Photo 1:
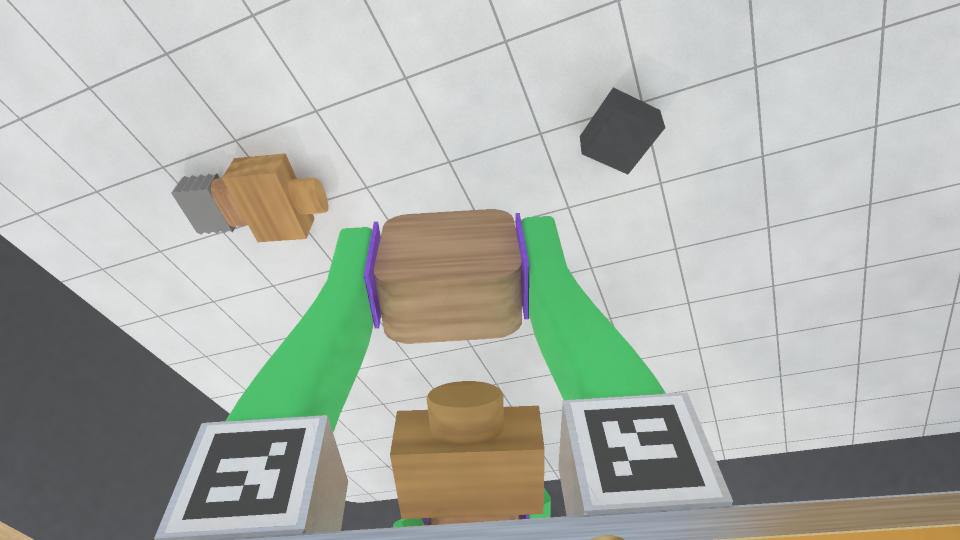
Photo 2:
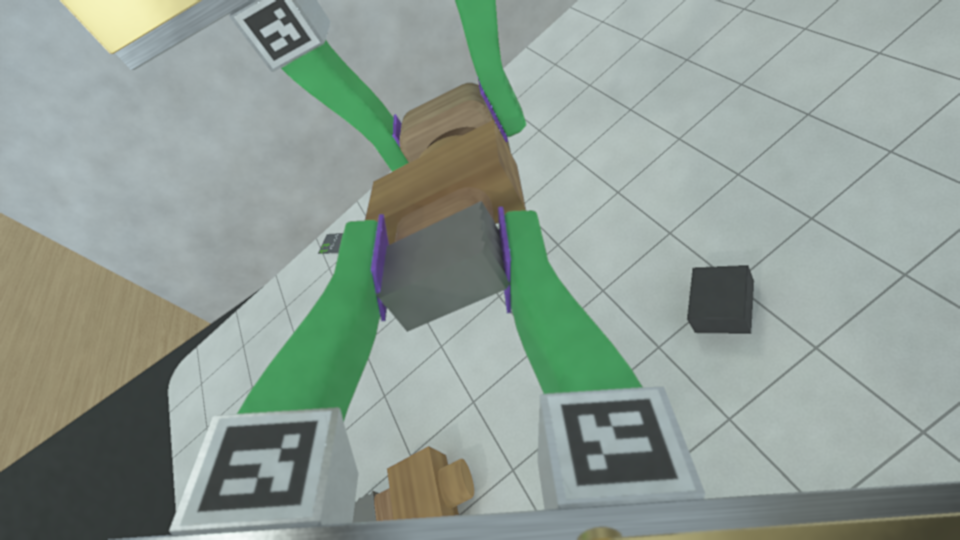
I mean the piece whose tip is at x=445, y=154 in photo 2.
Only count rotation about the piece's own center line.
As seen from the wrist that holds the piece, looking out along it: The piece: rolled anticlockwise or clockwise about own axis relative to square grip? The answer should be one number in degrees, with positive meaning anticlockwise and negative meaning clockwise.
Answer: 25
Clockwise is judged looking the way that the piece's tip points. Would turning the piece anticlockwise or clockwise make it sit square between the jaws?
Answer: Clockwise
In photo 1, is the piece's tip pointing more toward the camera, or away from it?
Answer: Toward
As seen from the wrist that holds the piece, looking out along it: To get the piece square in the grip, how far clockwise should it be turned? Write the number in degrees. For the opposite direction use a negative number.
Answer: 25
